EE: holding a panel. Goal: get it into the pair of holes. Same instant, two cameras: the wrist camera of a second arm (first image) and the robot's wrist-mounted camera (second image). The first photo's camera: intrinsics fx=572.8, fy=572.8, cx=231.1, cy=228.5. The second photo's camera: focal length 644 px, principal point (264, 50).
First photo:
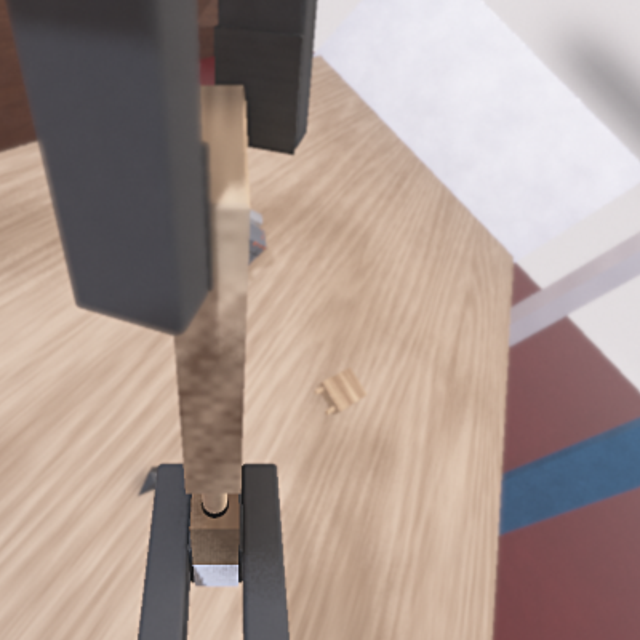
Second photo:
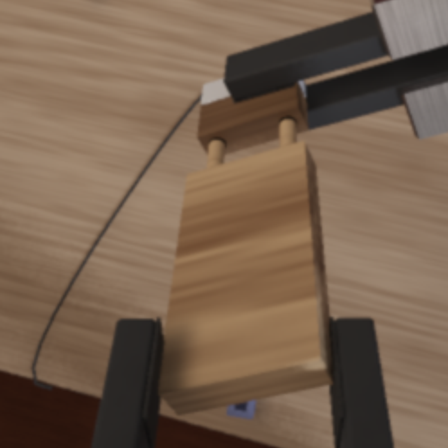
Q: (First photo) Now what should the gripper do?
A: It's lined up and straight, so guide it straight in.

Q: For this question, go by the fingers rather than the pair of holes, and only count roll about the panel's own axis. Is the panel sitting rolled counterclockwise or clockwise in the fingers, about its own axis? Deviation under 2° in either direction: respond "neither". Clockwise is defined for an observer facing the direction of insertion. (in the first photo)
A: counterclockwise
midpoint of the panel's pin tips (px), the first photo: (216, 451)
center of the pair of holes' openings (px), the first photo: (216, 453)
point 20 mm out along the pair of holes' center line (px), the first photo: (214, 388)
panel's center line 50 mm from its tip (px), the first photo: (213, 255)
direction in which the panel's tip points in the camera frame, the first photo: [-0.01, 0.80, 0.59]
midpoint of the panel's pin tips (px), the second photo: (252, 134)
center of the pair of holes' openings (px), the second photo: (252, 134)
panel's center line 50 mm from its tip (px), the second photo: (247, 295)
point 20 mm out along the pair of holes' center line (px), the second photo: (251, 188)
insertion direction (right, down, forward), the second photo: [0.00, -0.56, 0.83]
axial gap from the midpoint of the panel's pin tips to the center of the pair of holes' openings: 0.2 mm
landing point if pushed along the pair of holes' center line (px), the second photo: (252, 134)
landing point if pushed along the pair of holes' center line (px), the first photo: (216, 452)
